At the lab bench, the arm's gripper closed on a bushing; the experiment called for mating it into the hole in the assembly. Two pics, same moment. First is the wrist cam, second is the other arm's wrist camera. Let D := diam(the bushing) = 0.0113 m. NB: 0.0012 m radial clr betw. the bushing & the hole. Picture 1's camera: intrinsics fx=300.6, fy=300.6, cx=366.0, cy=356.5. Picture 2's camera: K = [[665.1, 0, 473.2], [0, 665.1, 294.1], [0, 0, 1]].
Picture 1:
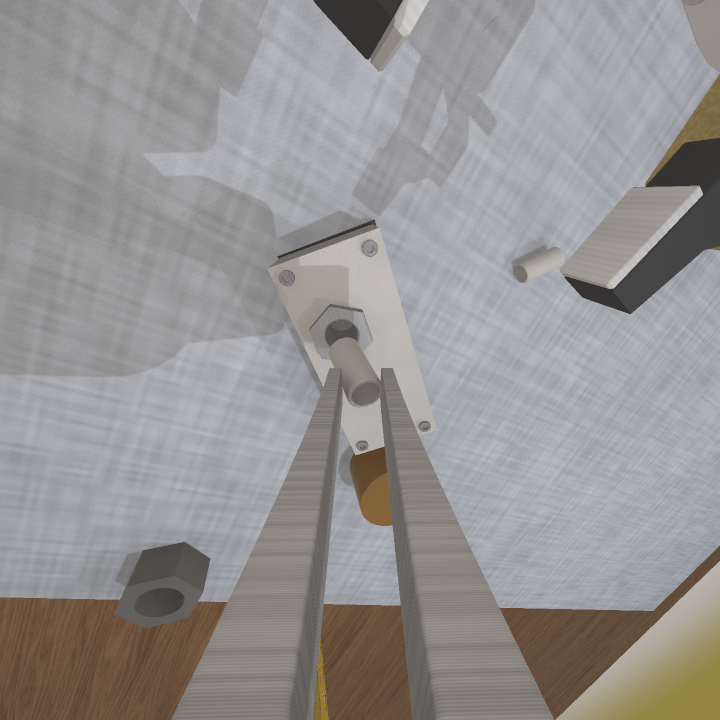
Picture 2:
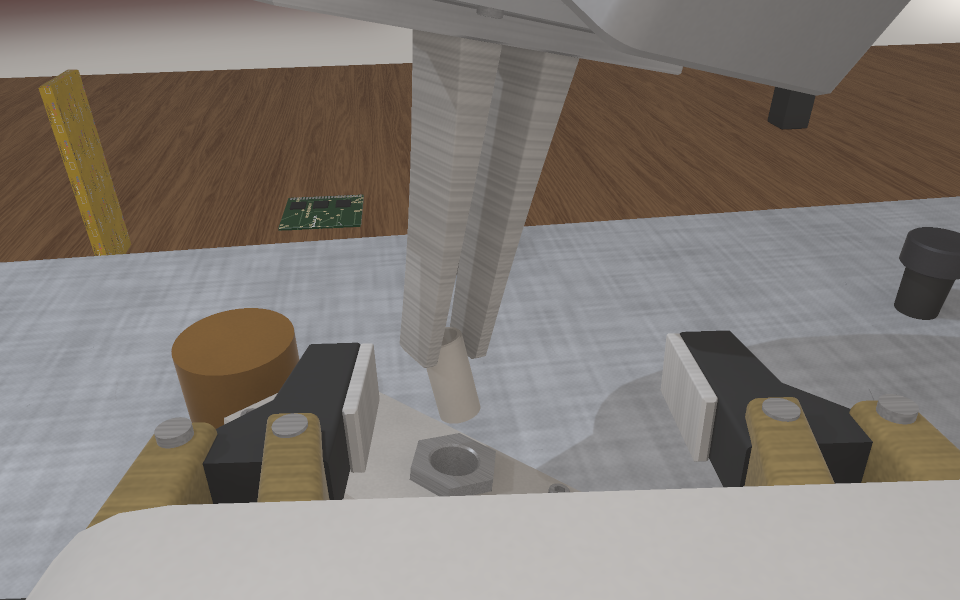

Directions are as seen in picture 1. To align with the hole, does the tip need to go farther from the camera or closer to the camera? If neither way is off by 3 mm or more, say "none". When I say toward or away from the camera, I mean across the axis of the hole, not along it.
none
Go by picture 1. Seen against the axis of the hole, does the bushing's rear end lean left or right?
Right
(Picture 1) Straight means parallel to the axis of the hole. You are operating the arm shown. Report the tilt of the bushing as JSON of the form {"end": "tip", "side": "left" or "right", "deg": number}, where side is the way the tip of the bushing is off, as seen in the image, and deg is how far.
{"end": "tip", "side": "left", "deg": 15}
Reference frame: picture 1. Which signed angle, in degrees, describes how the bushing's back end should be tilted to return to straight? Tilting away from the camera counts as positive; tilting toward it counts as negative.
-10°
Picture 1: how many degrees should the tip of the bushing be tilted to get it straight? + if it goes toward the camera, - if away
-10°
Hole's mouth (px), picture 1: (341, 336)
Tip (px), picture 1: (344, 351)
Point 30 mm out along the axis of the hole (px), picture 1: (341, 372)
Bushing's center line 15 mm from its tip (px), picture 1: (357, 377)
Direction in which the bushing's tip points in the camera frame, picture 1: [-0.33, -0.57, 0.75]
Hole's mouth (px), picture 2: (454, 459)
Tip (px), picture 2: (460, 411)
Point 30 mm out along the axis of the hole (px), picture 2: (464, 365)
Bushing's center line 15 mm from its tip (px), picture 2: (447, 363)
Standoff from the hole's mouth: 17.0 mm
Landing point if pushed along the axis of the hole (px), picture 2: (454, 462)
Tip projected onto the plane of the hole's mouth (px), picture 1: (343, 333)
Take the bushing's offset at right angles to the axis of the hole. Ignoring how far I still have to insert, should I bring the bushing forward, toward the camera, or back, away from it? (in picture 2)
I should bring it back.
